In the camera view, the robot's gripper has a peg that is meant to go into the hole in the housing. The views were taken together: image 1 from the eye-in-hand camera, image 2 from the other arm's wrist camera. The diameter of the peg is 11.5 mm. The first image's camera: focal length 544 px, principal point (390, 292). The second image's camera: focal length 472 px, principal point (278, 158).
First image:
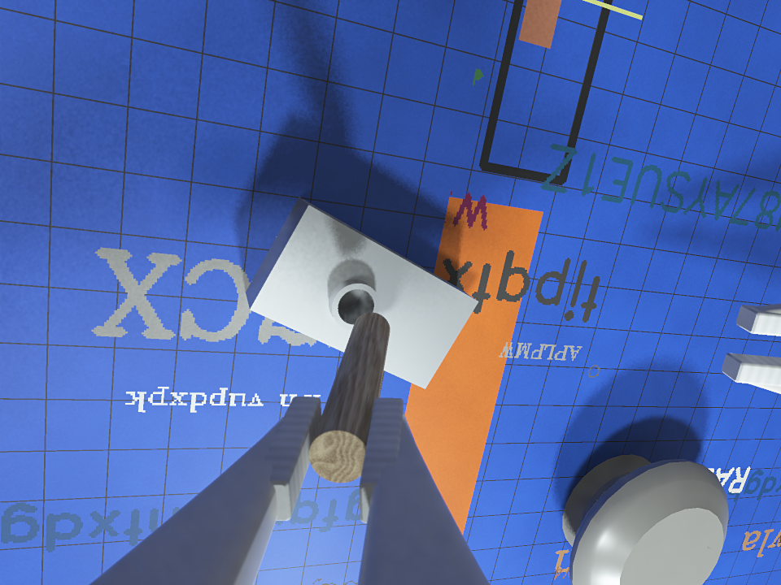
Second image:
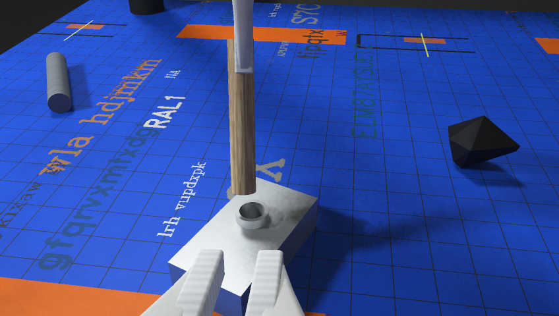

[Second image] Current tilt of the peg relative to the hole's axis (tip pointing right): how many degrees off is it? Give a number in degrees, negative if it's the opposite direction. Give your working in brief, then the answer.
Tip at (243, 191)
50 mm back along its center line: (241, 82)
If it were straight, that would be at (237, 94)
The difference has a component of 4.4 px right
At about 2.38 px/mm, that's 4.4 / 2.38 = 1.8 mm
Its back end leans asin(1.8 / 50) = 2° that way, so its tip points left
Answer: -2
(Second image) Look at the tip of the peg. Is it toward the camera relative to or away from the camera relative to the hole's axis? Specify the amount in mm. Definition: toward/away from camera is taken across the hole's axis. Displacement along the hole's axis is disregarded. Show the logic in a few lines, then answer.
The second image: tip at (243, 191), hole at (252, 210)
The first image: tip at (371, 329), hole at (356, 307)
Let g be the gap along the axis, d the offset away from the second image's camera, and s the offset to the right in the second image
s ≈ -3.4 mm
In the second image it looks 8.9 mm out along the axis: 0.76 g + 0.65 d + 0.01 s = 8.9
In the first image it looks -0.7 mm across the axis (right is positive): -0.84 d + 0.54 s = -0.7
Solving: g = 12.9 mm, d = -1.4 mm
Answer: toward, 1.4 mm
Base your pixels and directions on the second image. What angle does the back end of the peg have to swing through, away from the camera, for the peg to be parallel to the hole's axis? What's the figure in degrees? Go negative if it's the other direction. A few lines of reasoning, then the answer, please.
If it were straight, the peg would be seen about 52° from end-on
It's seen about 73° from end-on
Its back end leans 73 - 52 = 21° away from the camera, so its tip points toward the camera
Answer: -21
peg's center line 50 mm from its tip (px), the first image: (351, 408)
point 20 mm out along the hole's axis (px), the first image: (373, 328)
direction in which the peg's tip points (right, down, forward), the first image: [0.06, -0.29, 0.96]
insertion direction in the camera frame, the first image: [-0.31, -0.29, 0.90]
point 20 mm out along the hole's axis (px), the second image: (250, 176)
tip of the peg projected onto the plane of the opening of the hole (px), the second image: (245, 212)
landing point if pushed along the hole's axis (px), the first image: (360, 316)
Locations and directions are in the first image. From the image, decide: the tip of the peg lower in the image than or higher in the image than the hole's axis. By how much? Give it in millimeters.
lower, 3.3 mm
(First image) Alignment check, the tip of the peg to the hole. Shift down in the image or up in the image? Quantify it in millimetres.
up, 3.3 mm
